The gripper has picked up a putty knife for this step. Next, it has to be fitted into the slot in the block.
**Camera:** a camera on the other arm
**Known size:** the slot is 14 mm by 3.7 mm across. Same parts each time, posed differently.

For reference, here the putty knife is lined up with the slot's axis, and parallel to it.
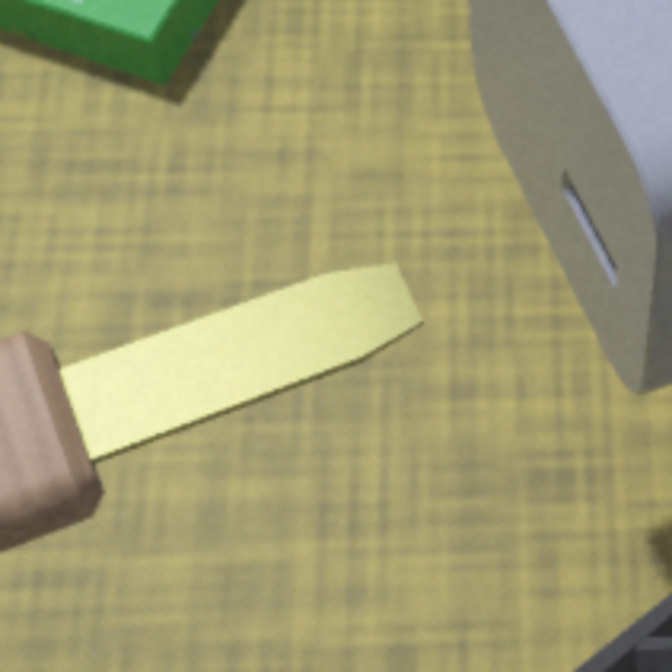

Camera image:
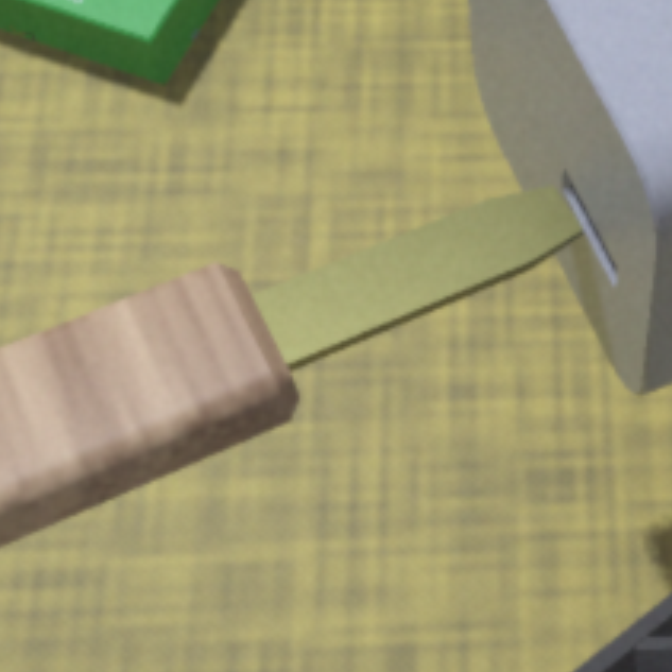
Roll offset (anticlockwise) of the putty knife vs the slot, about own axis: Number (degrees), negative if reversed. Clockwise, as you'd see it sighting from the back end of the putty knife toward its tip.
12
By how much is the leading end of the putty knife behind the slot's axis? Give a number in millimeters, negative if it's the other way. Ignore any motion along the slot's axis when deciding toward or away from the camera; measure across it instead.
5
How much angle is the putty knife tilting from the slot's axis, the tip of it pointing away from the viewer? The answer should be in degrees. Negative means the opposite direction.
1
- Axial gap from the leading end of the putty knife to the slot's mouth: 0 mm

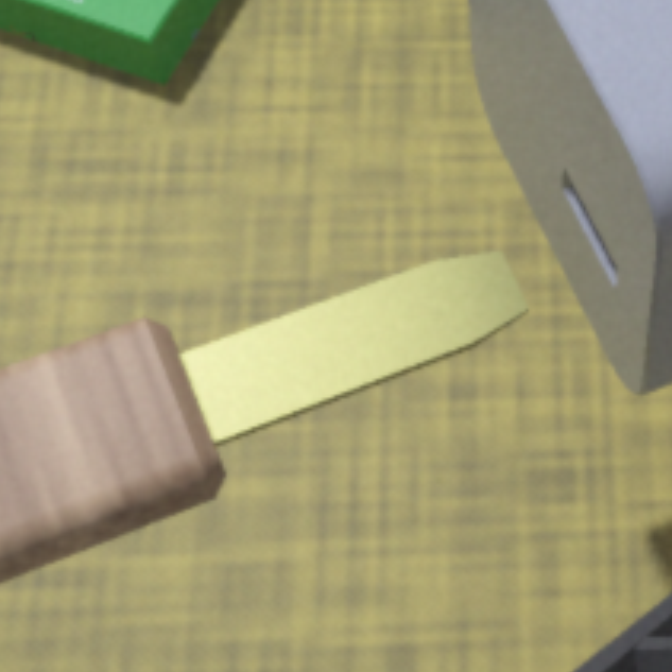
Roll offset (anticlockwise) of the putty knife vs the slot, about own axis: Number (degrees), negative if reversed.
-2
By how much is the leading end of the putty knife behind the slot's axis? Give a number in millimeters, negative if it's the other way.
2
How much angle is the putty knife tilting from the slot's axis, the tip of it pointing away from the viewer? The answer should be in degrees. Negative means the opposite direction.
0
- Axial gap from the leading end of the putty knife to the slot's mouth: 10 mm

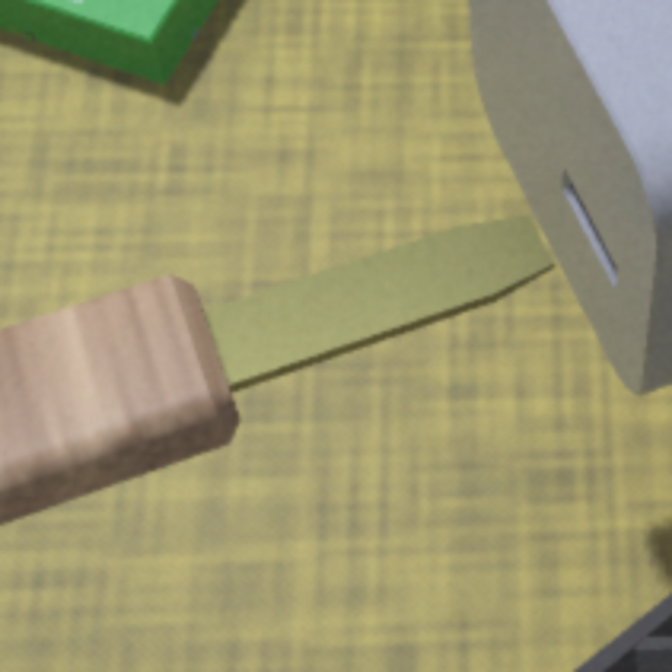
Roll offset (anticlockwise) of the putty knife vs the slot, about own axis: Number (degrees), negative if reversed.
13
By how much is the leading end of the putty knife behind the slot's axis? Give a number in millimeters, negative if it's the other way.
-2
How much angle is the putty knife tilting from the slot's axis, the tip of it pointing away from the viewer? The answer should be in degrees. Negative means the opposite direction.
-2
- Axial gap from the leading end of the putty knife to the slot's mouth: 7 mm
